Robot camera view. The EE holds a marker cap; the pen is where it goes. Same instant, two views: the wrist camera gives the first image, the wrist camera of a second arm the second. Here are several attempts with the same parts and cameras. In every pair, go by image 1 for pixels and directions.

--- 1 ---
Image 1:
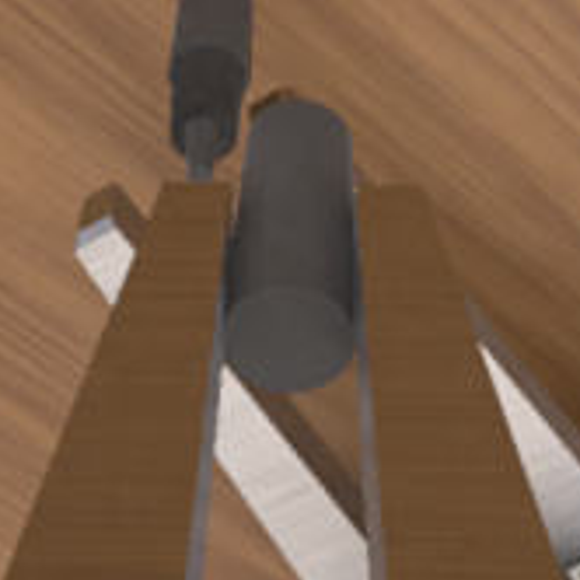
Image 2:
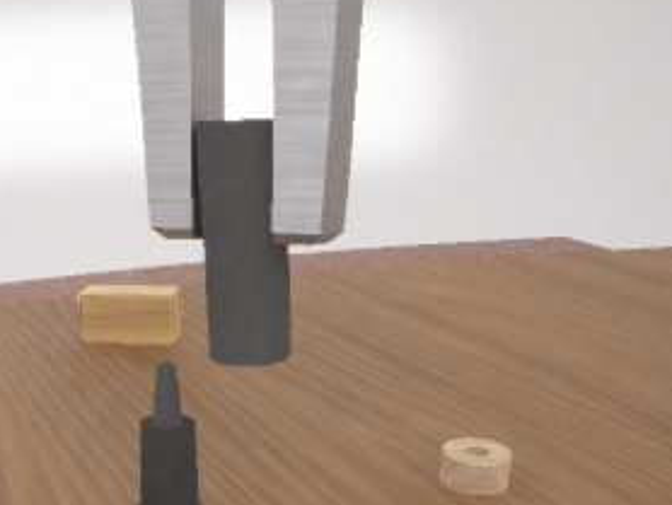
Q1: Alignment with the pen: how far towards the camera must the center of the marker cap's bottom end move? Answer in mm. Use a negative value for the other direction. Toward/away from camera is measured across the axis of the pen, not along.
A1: -5.7
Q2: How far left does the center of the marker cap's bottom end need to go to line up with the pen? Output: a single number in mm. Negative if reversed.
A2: +11.6
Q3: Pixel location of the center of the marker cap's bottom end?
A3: (299, 145)
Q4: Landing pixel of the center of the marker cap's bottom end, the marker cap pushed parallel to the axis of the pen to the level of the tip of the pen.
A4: (299, 139)

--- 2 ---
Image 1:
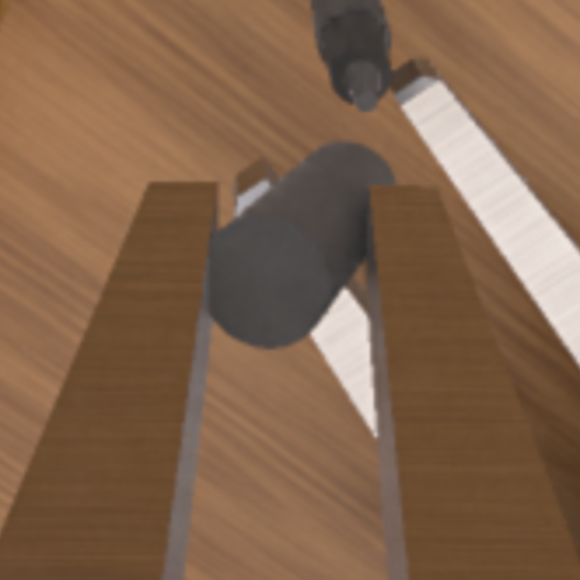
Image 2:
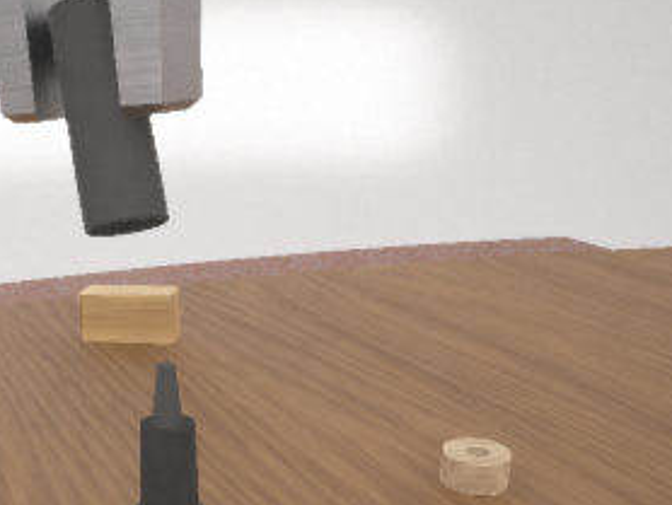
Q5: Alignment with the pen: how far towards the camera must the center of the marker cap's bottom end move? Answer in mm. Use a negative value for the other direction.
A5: +2.2
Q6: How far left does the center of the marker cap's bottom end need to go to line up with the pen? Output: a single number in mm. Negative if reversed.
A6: -4.5
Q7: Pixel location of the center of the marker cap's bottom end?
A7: (346, 193)
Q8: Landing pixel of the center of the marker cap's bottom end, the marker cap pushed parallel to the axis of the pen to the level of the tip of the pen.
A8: (336, 123)

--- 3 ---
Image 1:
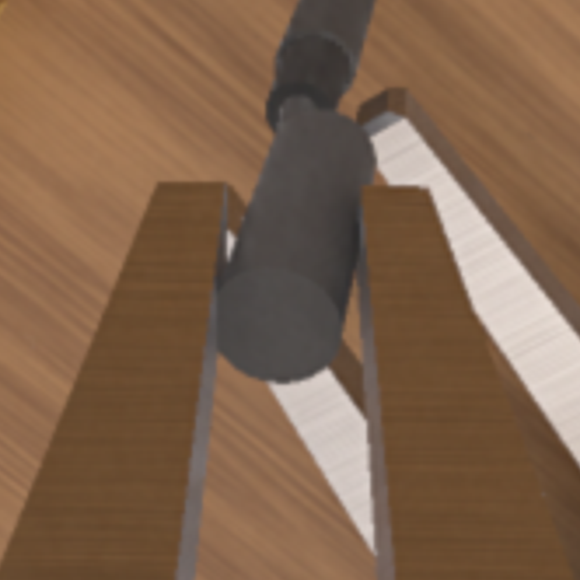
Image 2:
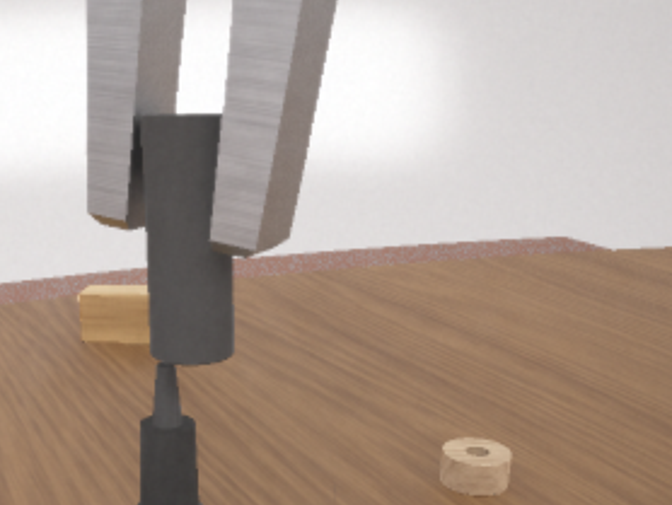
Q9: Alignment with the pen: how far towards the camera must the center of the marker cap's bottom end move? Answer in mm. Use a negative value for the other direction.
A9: -1.3
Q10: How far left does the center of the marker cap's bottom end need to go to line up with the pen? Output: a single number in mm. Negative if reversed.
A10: +4.4
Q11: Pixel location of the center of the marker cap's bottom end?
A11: (323, 157)
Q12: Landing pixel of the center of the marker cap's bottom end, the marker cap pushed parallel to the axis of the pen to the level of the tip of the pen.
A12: (325, 148)
